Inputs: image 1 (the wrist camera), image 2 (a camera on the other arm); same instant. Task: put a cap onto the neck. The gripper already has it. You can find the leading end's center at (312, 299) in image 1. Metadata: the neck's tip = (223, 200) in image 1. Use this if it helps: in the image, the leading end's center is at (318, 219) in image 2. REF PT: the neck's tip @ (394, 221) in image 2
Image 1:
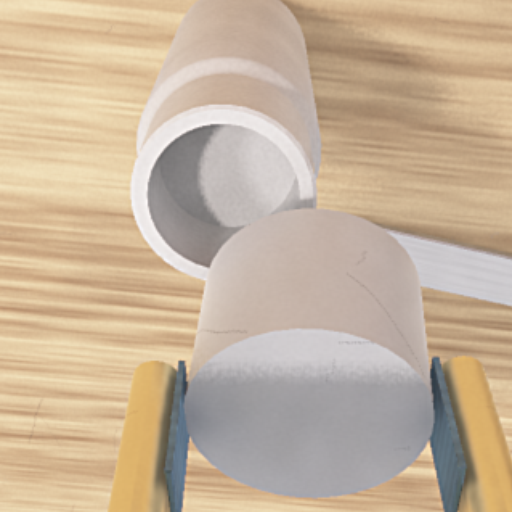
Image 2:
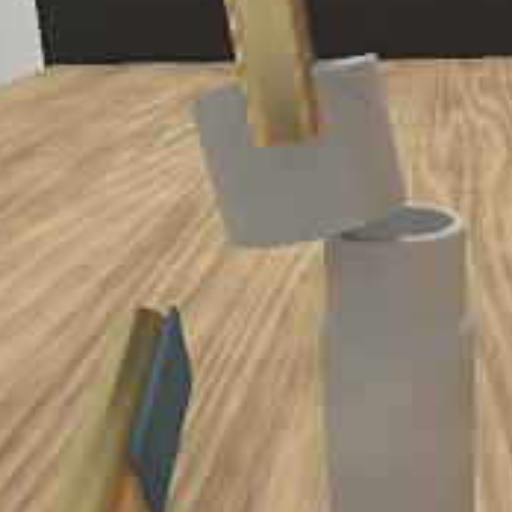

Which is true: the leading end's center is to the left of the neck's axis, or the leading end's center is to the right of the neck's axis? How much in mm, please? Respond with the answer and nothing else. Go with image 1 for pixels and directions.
Right, 15 mm
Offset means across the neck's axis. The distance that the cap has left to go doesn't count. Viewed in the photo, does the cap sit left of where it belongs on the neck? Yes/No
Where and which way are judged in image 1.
No
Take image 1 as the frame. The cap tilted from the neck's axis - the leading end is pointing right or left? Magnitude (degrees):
Right, 3.6°
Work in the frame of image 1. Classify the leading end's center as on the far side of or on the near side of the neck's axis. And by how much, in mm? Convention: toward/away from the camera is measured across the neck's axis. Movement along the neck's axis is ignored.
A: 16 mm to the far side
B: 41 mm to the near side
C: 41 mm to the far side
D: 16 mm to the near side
A
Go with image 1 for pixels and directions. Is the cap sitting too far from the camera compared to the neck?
Yes
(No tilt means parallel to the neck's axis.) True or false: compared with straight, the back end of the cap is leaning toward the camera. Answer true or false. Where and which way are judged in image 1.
false
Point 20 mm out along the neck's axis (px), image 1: (217, 252)
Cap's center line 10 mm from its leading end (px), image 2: (306, 171)
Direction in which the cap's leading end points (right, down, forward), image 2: [0.22, 0.93, 0.31]
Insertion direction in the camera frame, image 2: [0.02, 0.93, 0.36]
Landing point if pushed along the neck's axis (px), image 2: (319, 243)
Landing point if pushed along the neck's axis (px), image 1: (310, 285)
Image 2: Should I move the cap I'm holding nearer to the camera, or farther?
I should move it farther.
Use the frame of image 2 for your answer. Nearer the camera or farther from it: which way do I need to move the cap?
Farther from it.
